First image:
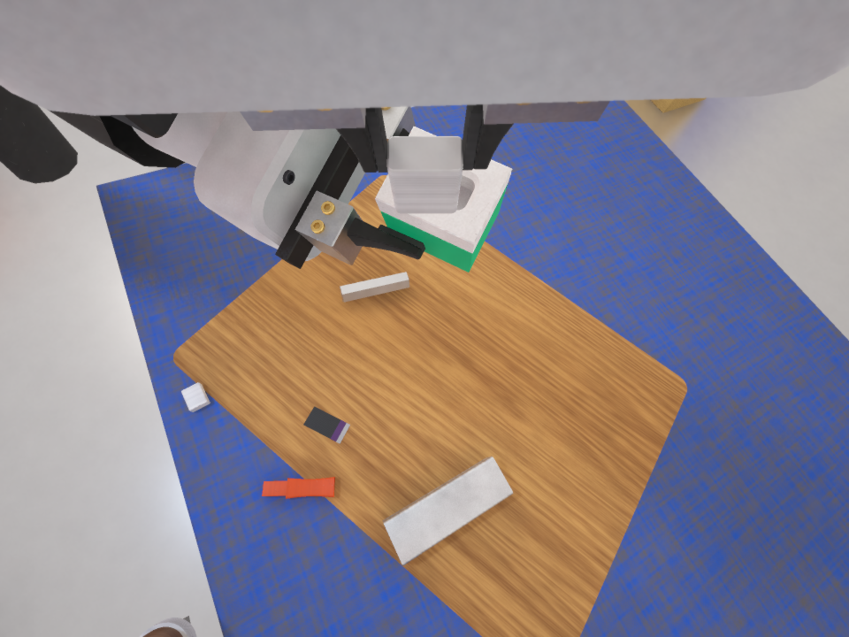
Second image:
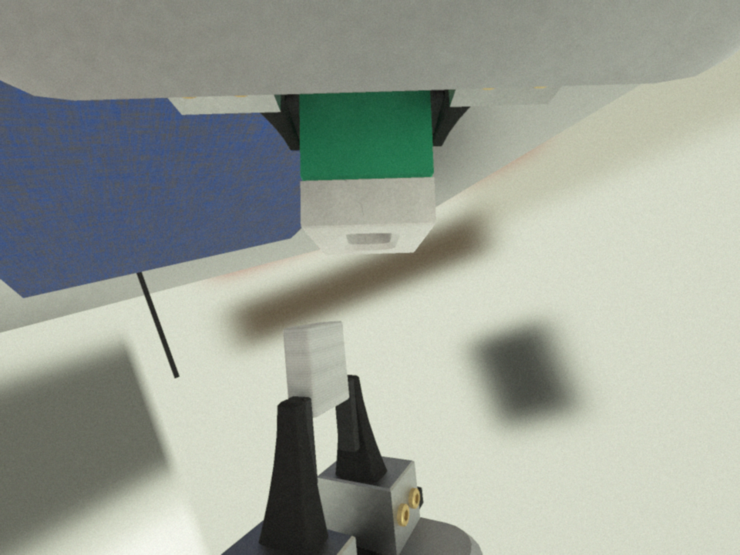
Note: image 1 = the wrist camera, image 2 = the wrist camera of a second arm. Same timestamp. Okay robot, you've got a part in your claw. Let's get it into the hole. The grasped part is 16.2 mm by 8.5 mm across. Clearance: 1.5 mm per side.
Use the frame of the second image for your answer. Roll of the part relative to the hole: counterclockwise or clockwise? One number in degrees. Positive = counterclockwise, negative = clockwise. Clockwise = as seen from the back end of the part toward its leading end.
27
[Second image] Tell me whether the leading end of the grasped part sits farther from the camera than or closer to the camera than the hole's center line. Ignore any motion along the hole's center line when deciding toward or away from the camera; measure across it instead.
farther
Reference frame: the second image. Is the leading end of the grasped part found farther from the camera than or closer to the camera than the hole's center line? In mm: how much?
3.9 mm farther
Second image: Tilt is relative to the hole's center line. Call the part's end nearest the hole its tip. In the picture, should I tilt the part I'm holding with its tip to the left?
No
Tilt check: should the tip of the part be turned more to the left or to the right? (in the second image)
right
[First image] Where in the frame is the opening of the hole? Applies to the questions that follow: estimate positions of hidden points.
(443, 183)
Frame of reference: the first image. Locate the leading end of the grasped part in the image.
(426, 199)
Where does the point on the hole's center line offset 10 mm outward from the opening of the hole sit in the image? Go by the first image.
(442, 167)
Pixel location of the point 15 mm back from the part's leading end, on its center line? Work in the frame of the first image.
(425, 168)
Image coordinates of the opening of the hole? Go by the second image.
(369, 242)
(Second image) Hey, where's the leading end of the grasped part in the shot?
(314, 324)
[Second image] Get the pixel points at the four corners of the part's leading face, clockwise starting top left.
(282, 328), (319, 322), (342, 320), (308, 326)
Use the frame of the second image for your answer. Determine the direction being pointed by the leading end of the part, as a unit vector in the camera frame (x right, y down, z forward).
[-0.09, -0.99, 0.07]
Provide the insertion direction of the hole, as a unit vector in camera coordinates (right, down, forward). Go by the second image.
[-0.03, -1.00, 0.09]
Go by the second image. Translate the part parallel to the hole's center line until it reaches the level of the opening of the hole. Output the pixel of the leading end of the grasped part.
(313, 246)
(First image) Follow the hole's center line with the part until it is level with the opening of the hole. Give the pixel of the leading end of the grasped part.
(429, 226)
